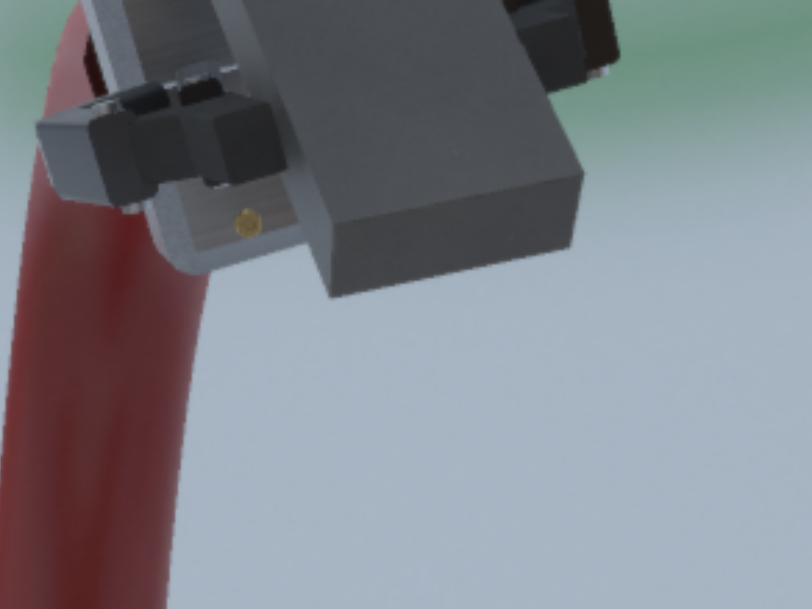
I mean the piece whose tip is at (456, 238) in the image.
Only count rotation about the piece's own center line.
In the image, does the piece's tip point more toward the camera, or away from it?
Toward
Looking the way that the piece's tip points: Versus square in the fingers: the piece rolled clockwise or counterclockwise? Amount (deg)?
5.7° counterclockwise
